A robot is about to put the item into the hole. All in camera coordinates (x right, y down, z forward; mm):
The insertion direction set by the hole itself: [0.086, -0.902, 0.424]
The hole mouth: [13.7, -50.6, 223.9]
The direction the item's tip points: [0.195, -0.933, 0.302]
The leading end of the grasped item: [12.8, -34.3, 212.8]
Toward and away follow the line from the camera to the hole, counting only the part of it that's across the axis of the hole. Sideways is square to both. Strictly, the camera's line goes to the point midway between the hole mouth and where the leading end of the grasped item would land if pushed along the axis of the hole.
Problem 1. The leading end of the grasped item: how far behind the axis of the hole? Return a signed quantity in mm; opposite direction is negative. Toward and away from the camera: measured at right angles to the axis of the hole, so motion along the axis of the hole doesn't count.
-3
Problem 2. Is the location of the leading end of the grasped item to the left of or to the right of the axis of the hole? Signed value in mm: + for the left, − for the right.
-1
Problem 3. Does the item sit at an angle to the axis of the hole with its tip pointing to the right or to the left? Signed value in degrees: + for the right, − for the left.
+6
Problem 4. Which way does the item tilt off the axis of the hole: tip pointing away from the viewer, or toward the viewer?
Toward
